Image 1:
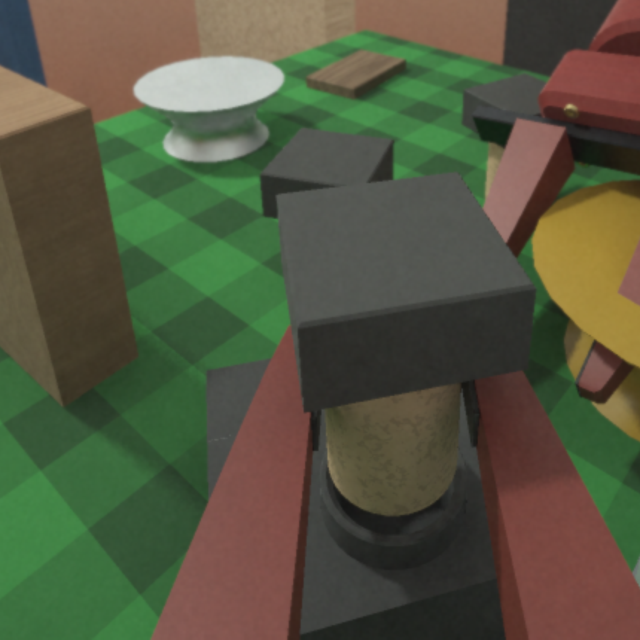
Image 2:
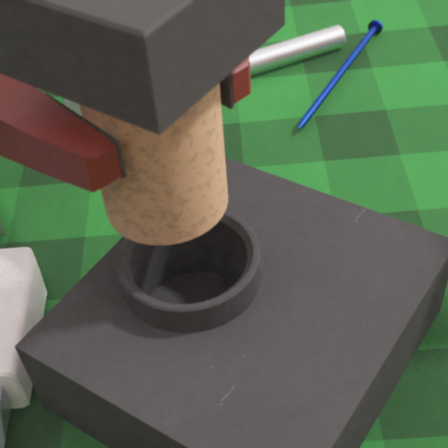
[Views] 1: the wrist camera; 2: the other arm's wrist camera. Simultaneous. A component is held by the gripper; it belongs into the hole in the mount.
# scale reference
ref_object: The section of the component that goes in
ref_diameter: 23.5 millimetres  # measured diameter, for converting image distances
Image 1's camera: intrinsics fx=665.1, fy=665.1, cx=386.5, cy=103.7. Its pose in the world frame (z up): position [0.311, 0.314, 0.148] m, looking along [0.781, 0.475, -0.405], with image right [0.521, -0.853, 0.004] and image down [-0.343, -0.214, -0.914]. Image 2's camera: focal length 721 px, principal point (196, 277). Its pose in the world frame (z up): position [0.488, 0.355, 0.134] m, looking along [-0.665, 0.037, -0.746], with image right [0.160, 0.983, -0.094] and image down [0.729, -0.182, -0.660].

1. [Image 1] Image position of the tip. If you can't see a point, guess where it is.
(392, 457)
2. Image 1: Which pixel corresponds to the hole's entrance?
(393, 470)
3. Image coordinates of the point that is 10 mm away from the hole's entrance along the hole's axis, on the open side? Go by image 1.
(394, 433)
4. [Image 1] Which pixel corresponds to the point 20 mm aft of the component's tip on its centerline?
(392, 375)
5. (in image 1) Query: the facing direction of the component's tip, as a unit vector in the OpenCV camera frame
[0.00, 0.91, 0.41]
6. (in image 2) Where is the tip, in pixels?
(167, 206)
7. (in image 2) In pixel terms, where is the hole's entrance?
(187, 253)
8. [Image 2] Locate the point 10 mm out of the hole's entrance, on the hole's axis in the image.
(181, 217)
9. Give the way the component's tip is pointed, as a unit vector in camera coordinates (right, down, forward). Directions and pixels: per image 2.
[0.09, 0.66, 0.74]
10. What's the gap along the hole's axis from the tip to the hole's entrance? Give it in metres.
0.0097 m
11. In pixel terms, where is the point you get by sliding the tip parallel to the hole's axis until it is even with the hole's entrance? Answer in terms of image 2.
(173, 241)
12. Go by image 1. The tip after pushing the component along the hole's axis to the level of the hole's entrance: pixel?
(392, 493)
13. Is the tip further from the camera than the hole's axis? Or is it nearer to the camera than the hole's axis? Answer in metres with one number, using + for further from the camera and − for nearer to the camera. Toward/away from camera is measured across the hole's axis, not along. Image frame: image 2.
0.0042
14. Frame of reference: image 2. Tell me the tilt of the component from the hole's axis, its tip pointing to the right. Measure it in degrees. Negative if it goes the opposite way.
0
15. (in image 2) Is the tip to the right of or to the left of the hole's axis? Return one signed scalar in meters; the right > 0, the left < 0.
-0.0023
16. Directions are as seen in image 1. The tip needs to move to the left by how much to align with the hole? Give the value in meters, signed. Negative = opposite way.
-0.0003
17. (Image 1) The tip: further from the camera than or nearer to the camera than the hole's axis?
nearer
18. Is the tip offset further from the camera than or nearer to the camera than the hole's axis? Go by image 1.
nearer
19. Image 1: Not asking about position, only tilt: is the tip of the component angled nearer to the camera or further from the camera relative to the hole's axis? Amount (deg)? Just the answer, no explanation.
0°
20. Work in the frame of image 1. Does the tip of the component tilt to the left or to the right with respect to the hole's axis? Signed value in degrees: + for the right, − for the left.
0
